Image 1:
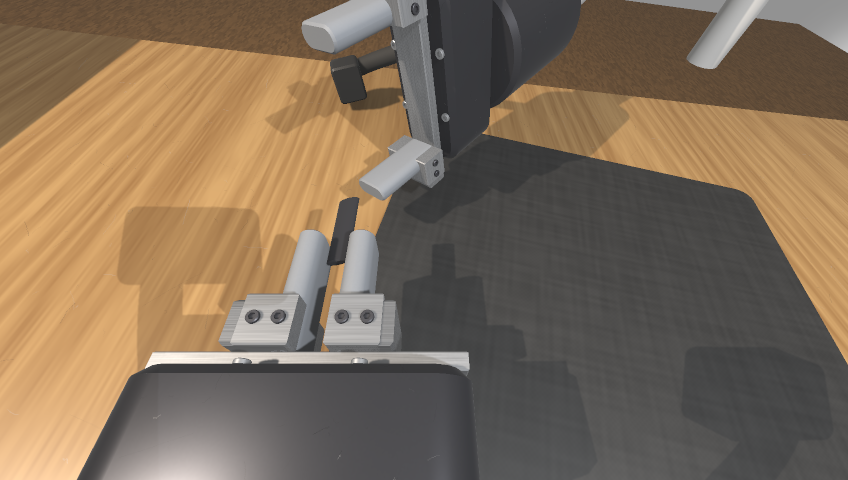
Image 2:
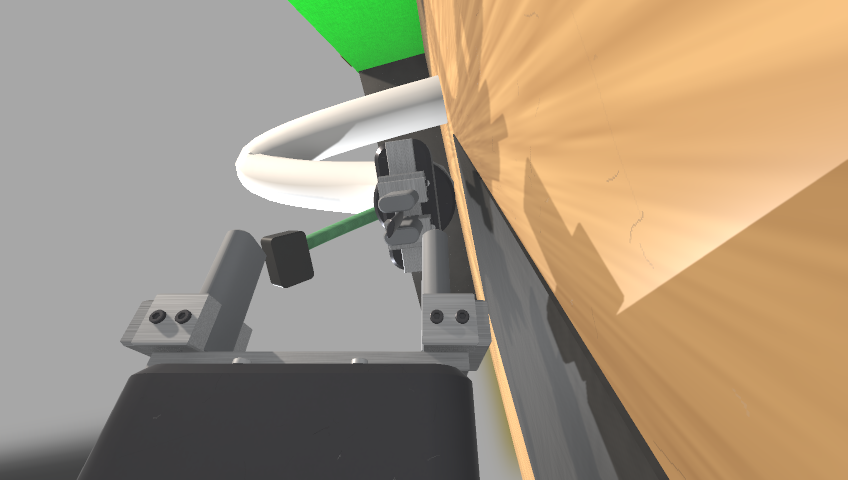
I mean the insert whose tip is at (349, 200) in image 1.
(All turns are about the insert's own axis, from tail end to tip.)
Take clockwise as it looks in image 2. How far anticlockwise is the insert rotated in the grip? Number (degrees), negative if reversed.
-21.7
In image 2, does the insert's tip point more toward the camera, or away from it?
Toward
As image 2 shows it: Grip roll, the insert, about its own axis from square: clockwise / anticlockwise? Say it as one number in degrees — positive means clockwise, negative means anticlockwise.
21.7
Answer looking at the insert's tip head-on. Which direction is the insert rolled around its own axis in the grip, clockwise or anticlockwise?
Clockwise
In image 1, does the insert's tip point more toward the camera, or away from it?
Away
